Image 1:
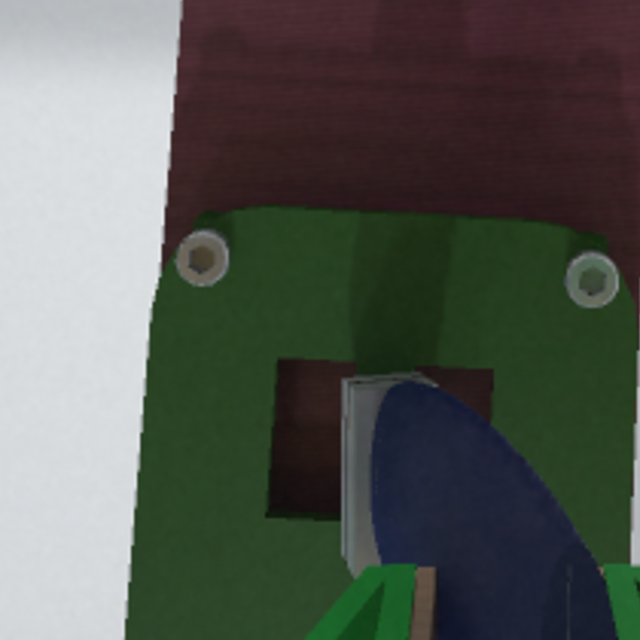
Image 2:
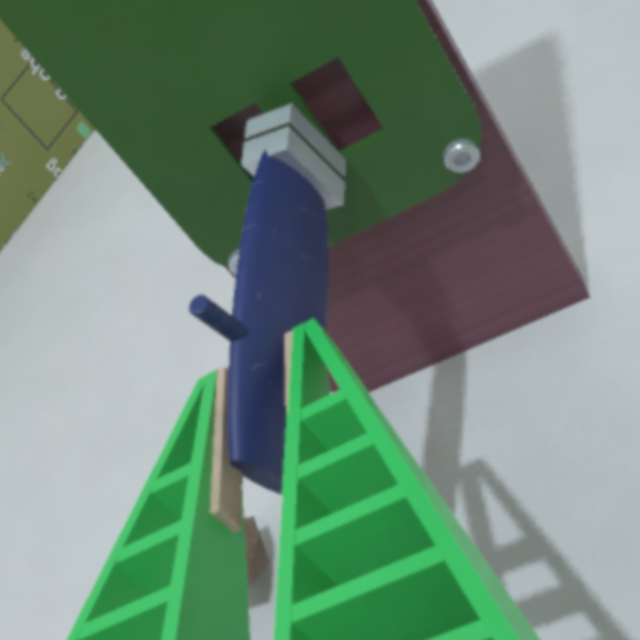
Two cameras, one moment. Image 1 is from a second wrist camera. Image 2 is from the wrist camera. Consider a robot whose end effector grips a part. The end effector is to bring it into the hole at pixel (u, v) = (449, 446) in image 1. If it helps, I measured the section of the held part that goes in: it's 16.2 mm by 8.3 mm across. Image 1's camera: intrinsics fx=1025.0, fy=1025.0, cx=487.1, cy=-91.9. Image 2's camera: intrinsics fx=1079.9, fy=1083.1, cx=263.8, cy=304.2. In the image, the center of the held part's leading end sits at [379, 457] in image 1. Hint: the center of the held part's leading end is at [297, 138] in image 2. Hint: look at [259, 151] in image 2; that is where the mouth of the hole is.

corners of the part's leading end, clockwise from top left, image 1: [343, 380], [415, 374], [416, 535], [341, 544]
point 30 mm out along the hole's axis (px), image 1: [437, 613]
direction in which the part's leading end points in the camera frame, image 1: [-0.29, 0.26, 0.92]
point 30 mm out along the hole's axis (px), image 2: [268, 272]
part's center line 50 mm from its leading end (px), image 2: [271, 430]
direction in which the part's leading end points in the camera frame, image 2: [0.09, -0.87, 0.48]
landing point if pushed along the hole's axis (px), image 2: [296, 129]
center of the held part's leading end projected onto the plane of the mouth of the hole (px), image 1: [382, 446]
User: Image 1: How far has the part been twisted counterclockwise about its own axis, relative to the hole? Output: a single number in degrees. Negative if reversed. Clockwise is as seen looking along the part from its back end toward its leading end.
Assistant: 3
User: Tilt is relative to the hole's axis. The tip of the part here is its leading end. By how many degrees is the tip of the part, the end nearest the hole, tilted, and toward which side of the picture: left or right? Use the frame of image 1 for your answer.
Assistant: 15° to the left
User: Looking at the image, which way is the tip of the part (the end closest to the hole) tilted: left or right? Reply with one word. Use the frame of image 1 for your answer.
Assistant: left
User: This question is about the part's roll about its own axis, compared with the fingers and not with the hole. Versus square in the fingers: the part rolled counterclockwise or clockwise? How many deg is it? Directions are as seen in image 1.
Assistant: counterclockwise, 2 degrees
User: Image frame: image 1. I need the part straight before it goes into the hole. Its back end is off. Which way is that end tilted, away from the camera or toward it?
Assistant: Toward the camera.
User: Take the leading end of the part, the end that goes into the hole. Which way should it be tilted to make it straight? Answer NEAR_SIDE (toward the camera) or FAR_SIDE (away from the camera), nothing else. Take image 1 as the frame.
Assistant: NEAR_SIDE
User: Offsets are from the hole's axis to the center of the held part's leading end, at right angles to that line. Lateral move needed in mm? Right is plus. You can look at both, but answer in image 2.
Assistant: -6.4 mm
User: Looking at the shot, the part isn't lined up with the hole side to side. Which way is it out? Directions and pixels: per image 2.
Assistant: Right
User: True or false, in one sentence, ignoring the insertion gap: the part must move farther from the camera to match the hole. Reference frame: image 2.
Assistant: True, it must move farther from the camera.
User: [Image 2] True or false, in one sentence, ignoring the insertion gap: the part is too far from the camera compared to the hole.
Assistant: False, it is not too far from the camera.
